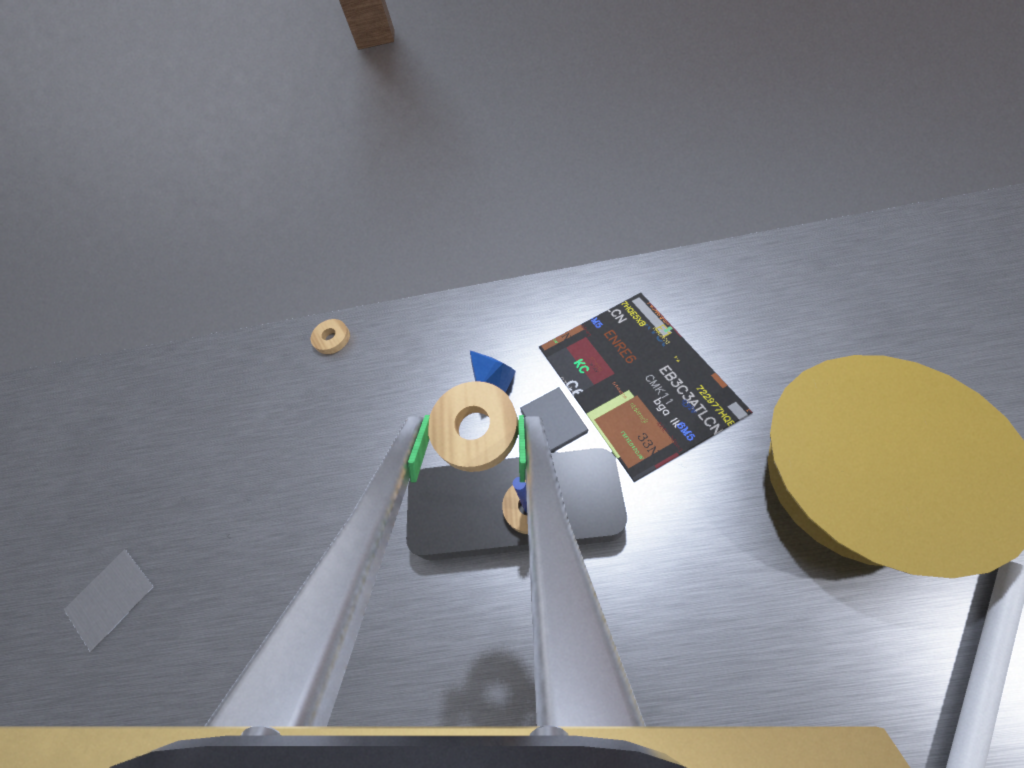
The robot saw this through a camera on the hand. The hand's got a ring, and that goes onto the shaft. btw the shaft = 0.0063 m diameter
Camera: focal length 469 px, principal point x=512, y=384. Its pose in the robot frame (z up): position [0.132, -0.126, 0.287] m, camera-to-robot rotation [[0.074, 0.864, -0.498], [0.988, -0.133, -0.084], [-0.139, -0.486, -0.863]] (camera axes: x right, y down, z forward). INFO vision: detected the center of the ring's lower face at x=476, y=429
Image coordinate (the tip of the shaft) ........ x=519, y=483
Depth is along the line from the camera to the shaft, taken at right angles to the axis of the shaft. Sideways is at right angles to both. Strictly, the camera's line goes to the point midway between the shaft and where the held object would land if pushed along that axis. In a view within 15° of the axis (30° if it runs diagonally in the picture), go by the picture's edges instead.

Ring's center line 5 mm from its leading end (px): x=472, y=424
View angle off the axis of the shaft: 18.8°
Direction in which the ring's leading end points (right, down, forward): [0.14, 0.42, 0.90]
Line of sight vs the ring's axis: 22.9°
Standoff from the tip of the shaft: 80 mm
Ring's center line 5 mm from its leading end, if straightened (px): x=472, y=423
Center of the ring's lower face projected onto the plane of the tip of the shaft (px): x=509, y=495
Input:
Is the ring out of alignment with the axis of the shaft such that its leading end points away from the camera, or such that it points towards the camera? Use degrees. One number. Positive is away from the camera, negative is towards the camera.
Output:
4.1
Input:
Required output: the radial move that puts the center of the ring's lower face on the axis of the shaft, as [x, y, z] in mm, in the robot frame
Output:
[-5.5, 5.0, 0.0]
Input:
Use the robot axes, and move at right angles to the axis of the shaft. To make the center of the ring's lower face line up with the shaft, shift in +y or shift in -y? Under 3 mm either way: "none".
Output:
+y
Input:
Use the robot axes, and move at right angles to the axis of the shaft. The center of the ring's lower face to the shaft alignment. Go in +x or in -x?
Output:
-x
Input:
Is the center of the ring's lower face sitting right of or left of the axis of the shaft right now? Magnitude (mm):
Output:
7 mm left
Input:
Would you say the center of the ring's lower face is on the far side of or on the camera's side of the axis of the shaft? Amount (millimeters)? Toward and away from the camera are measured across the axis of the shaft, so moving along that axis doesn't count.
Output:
4 mm to the camera's side
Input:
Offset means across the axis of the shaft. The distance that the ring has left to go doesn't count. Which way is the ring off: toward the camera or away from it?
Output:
Toward the camera, 4 mm.
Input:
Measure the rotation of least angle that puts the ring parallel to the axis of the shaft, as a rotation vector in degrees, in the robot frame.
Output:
[0, -4, 0]
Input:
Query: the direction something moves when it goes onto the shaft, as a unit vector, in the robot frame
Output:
[0.00, 0.00, -1.00]
